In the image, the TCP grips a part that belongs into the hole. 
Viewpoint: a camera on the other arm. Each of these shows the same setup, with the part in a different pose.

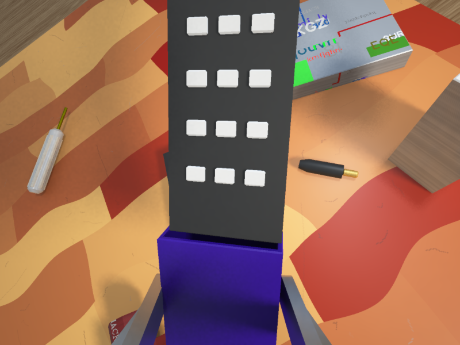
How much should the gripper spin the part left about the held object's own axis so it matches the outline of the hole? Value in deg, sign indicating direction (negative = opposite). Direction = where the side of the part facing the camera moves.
0
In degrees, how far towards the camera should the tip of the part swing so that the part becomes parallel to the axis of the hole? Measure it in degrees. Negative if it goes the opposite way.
-7
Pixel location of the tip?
(228, 226)
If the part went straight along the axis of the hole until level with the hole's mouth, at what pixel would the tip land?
(228, 236)
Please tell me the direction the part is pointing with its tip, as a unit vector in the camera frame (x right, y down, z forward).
[-0.03, 0.98, 0.17]

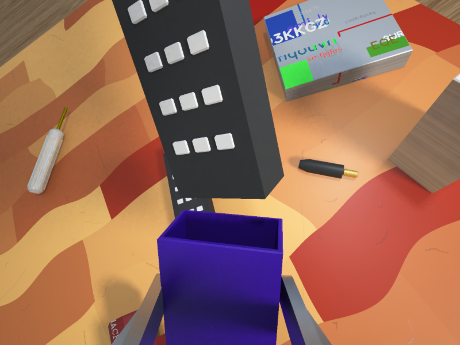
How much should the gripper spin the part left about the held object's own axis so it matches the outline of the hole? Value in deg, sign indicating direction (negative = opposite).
-20
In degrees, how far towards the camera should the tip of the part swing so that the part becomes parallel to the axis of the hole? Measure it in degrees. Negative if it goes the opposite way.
+1
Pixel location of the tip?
(230, 187)
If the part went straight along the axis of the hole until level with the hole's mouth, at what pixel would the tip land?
(230, 222)
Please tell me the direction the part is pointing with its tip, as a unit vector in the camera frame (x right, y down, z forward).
[0.25, 0.92, 0.30]

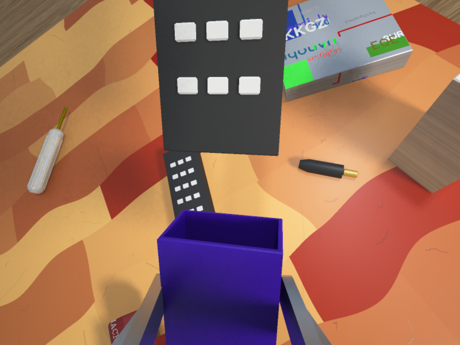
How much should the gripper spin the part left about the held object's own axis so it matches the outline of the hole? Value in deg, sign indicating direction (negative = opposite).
0
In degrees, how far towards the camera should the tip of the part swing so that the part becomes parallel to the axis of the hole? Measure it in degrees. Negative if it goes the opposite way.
0
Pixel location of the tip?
(224, 148)
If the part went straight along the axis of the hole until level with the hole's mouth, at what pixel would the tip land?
(224, 227)
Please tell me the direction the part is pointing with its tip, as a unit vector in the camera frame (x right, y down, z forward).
[-0.01, 0.96, 0.29]

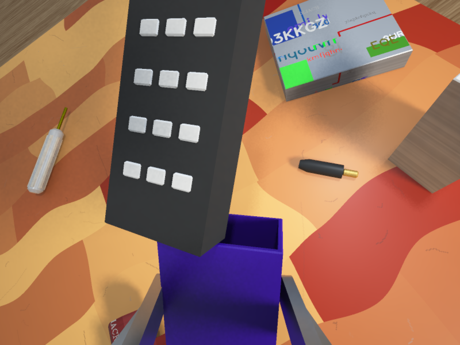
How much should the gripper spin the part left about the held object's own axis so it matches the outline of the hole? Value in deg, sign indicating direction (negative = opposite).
-12
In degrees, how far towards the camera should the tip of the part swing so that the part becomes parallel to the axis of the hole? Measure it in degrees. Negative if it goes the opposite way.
-8
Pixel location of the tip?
(165, 231)
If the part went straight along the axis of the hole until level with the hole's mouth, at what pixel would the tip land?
(166, 240)
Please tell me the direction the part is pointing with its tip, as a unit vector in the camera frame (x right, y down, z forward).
[-0.17, 0.98, 0.12]
